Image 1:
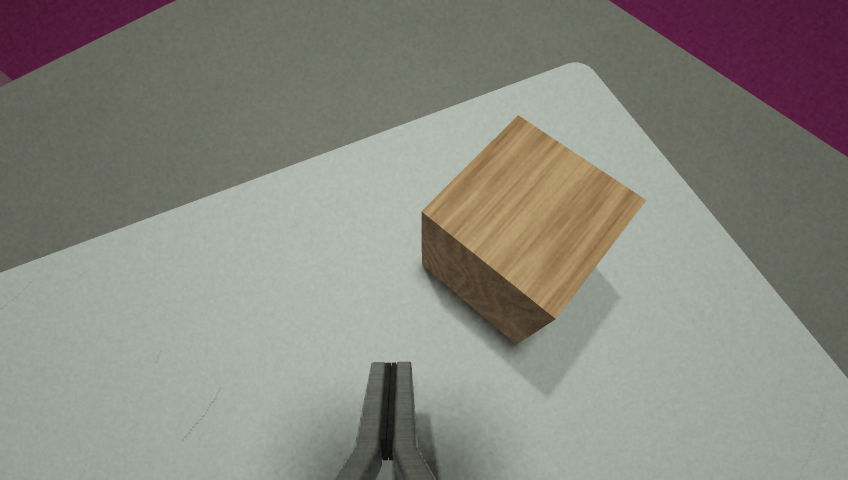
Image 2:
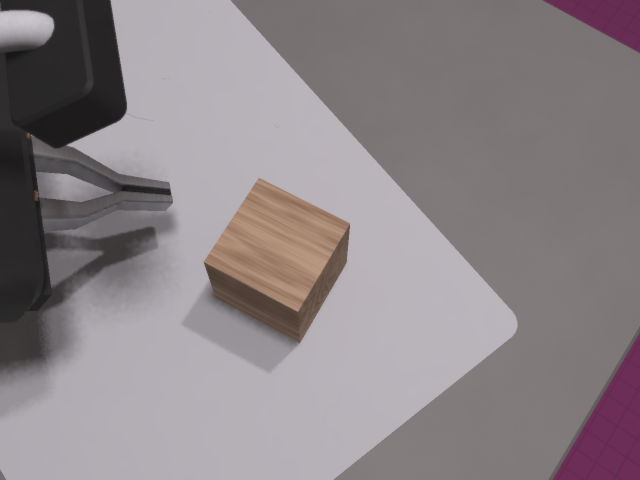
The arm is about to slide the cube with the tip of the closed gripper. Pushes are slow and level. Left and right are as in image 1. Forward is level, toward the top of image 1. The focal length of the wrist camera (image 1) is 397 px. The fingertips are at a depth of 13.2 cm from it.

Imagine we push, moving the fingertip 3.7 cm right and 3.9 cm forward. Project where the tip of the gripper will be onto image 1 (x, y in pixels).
(494, 261)

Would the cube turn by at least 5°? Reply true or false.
false

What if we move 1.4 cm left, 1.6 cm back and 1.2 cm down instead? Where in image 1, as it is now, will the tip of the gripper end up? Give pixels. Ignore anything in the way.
(353, 424)

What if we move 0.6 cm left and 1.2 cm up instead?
(370, 369)

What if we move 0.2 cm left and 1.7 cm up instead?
(381, 368)

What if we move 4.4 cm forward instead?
(395, 249)
